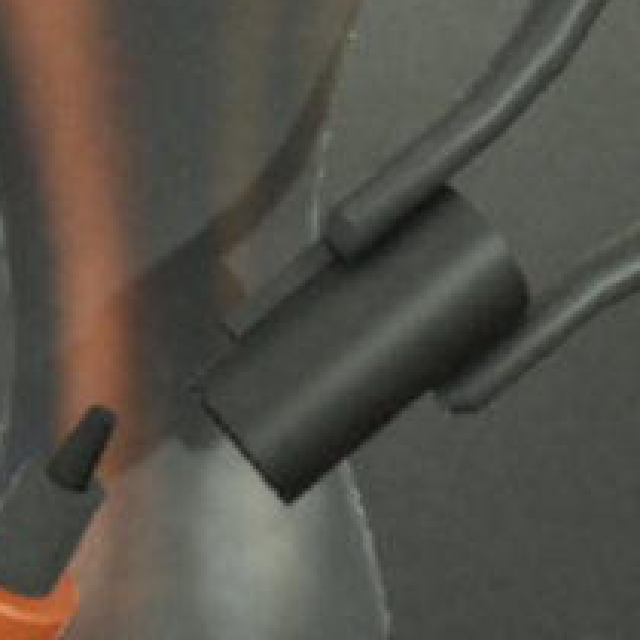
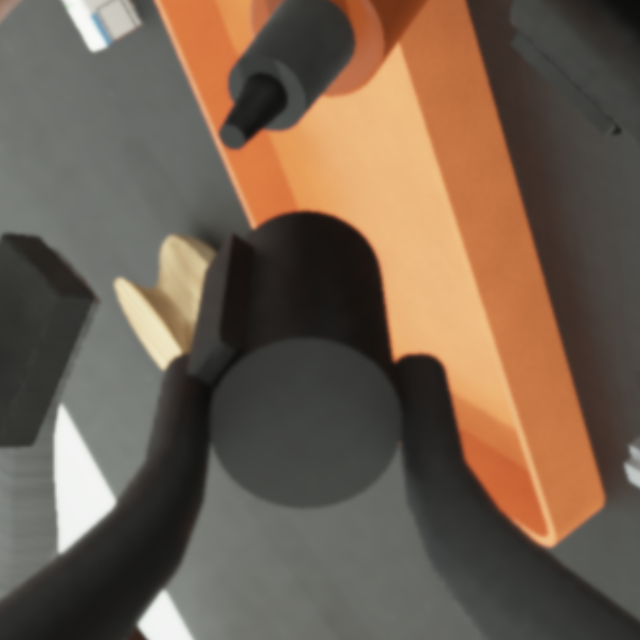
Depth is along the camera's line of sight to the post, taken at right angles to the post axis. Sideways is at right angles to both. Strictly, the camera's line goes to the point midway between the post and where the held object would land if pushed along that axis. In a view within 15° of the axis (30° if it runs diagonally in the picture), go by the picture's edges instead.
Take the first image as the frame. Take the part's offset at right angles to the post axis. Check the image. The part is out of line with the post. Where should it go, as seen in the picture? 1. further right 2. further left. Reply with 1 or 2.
2

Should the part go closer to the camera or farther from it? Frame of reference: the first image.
Farther

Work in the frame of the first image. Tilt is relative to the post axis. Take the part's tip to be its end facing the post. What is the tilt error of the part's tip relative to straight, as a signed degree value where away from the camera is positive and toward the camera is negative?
-23.0°

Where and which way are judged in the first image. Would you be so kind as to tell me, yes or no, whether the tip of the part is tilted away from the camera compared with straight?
No

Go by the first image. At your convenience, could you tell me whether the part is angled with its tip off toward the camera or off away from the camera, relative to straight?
Toward

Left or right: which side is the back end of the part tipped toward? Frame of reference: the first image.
Right

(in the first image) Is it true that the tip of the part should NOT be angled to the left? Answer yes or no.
yes

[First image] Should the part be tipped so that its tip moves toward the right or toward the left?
Its tip should move toward the right.
